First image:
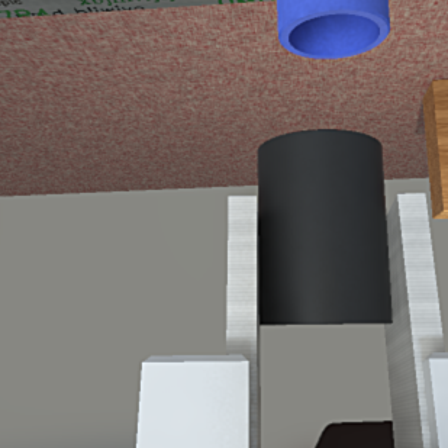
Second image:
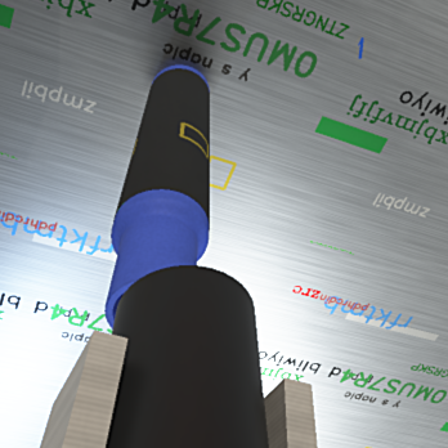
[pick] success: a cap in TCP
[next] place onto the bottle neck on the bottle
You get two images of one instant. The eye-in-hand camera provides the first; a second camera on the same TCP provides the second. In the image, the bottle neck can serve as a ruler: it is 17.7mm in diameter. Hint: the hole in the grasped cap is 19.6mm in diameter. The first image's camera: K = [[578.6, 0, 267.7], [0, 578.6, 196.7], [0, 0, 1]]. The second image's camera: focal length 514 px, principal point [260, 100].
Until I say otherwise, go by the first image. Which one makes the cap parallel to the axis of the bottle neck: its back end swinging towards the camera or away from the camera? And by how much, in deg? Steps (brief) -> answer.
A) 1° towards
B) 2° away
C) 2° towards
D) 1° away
If it were straight, the cap would be seen about 75° from end-on
It's seen about 73° from end-on
Its back end leans 75 - 73 = 2° towards the camera, so its leading end points away from the camera
Answer: B
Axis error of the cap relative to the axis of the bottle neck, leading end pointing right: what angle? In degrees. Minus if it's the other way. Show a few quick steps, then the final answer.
Leading end at [319, 149]
30 mm back along its center line: [324, 317]
If it were straight, that would be at [327, 317]
The difference has a component of 2.3 px left
At about 5.87 px/mm, that's 2.3 / 5.87 = 0.4 mm
Its back end leans asin(0.4 / 30) = 1° that way, so its leading end points right
Answer: +1
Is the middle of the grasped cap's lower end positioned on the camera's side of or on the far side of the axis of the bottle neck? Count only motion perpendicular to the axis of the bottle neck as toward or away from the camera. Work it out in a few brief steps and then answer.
The first image: leading end at [319, 149], bottle neck at [333, 36]
The second image: leading end at [186, 315], bottle neck at [150, 313]
Let g be the gap along the axis, d the offset away from the first image's camera, and s the offset to the right in the first image
s ≈ -3.4 mm
In the first image it looks 19.4 mm out along the axis: 0.9 g + 0.44 d + 0.01 s = 19.4
In the second image it looks 0.0 mm out along the axis: 0.72 g - 0.68 d - 0.11 s = 0.0
Solving: g = 14.1 mm, d = 15.4 mm
Answer: Far side
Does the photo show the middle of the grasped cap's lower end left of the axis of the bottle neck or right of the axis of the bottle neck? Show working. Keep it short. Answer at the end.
Leading end at [319, 149], bottle neck at [333, 36]
Gap along the axis ≈ 14.1 mm
Pushed straight on, it lands at [315, 75]
Its miss has a component of 19.9 px left
Scale that way ≈ 5.83 px/mm
Offset = 19.9 / 5.83 = 3.4 mm
Answer: Left
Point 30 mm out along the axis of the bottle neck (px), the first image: [344, 223]
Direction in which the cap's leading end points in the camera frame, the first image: [-0.01, -0.98, 0.22]
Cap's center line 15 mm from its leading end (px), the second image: [182, 404]
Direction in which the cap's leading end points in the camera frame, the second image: [-0.09, -0.44, 0.89]
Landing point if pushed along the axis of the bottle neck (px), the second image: [189, 256]
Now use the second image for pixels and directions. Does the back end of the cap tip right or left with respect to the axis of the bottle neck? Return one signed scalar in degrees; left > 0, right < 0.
0
